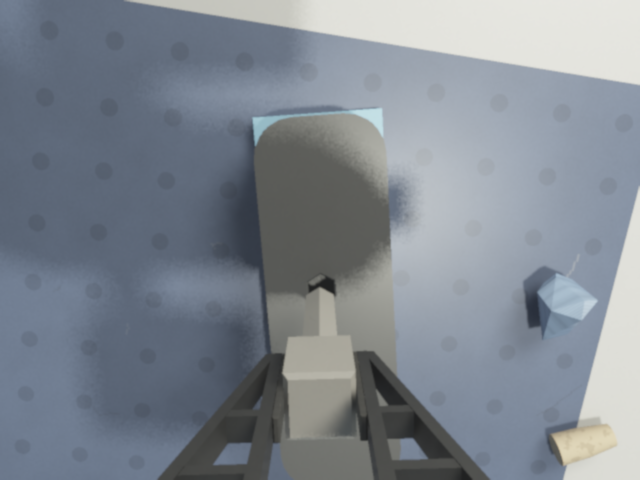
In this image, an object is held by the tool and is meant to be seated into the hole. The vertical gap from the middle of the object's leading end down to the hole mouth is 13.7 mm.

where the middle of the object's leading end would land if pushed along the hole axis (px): (320,290)
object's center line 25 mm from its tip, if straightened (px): (320,329)
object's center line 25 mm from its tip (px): (320,329)
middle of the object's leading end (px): (320,302)
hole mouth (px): (321,289)

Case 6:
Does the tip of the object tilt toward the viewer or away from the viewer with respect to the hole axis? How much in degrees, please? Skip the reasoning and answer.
0°
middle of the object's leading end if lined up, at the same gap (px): (321,300)
